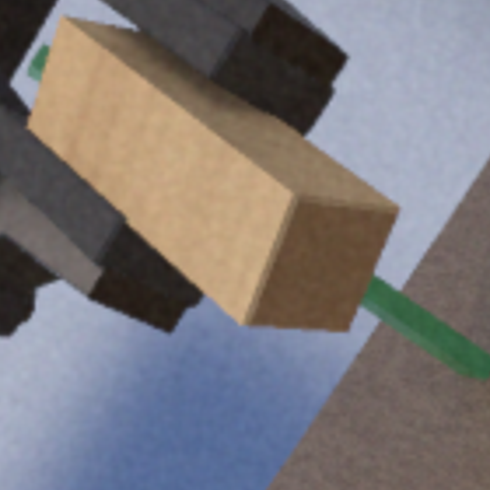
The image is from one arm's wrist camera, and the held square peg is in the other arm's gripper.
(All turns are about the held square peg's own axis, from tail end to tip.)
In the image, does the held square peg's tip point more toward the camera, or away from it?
toward
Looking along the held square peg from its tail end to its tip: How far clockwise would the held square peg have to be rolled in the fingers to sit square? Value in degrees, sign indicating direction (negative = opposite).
-16.3
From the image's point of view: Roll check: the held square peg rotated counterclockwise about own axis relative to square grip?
yes
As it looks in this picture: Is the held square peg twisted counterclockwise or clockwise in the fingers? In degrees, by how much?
16.3° counterclockwise
